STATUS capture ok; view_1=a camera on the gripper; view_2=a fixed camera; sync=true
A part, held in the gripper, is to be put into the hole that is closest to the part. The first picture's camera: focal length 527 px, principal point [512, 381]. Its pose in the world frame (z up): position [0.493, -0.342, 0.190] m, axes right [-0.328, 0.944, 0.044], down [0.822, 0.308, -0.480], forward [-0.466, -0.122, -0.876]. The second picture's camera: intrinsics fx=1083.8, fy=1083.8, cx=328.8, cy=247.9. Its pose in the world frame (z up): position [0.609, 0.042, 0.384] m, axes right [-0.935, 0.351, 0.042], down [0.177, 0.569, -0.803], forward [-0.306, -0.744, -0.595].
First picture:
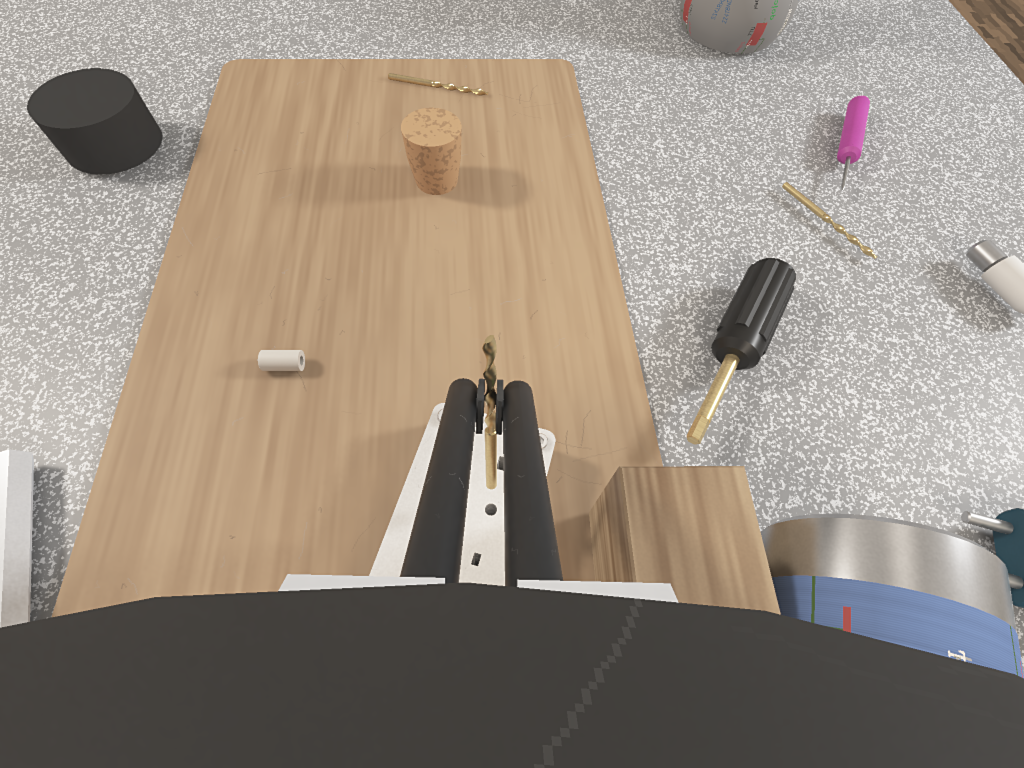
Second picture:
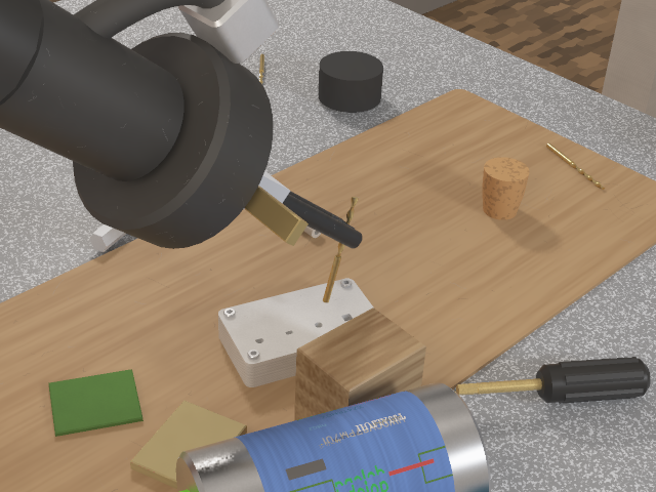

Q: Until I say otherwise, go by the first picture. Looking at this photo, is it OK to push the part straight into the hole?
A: No. Swing the part's top 17° nearer to the camera, pivoting on its bottom. Shift the part 4.0 mm nearer to the camera. Then slide it straight in.
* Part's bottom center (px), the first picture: [491, 485]
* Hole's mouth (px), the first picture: [490, 509]
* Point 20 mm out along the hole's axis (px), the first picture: [491, 491]
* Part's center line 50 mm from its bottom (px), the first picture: [489, 369]
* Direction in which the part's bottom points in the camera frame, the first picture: [-0.02, 0.71, 0.70]
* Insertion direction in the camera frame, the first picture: [-0.04, 0.48, 0.88]
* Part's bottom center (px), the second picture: [325, 301]
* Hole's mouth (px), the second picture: [318, 324]
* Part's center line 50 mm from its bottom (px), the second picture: [350, 215]
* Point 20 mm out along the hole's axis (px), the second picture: [320, 295]
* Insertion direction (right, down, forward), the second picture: [-0.04, 0.80, 0.59]
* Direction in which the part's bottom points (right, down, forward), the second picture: [-0.24, 0.88, 0.40]
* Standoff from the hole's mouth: 13.6 mm
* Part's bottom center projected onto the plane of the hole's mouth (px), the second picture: [324, 321]
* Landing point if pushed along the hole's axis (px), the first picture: [491, 497]
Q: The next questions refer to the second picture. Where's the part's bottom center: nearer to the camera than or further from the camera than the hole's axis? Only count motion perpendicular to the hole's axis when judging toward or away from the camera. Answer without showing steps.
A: Further
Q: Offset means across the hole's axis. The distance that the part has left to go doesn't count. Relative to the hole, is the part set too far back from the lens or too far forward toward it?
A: Too far back from the lens, 2.6 mm.
